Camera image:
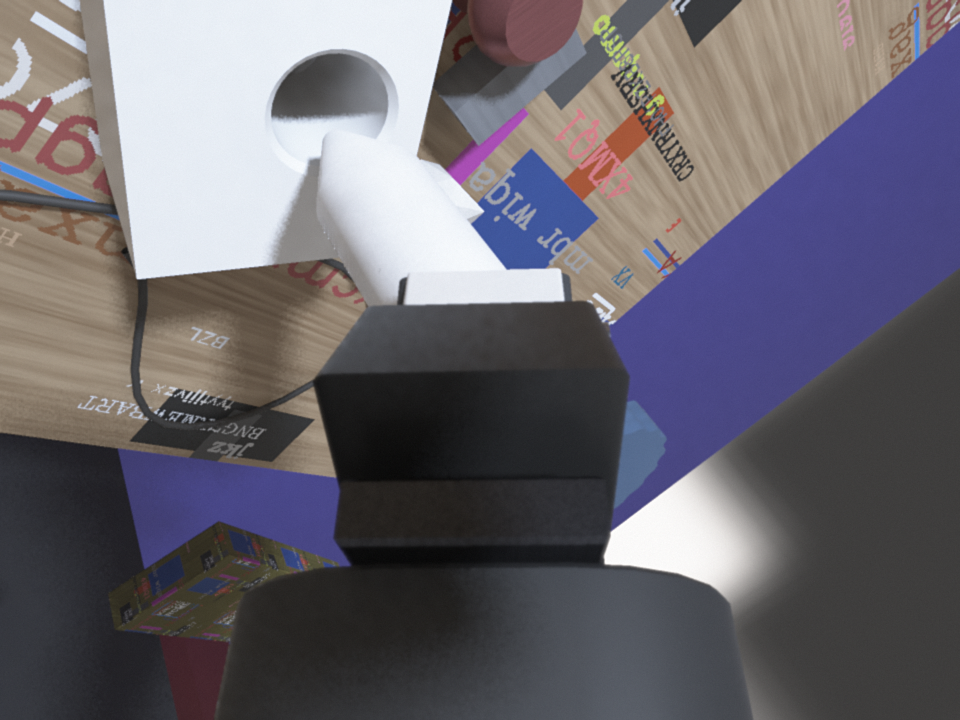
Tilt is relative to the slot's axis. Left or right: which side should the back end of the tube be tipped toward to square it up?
Left

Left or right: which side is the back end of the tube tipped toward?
Right

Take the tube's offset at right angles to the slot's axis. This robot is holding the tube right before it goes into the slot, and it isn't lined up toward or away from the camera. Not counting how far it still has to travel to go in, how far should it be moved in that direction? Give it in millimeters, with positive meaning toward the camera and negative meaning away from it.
+2.1 mm

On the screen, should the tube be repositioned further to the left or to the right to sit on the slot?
It should be repositioned further to the right.
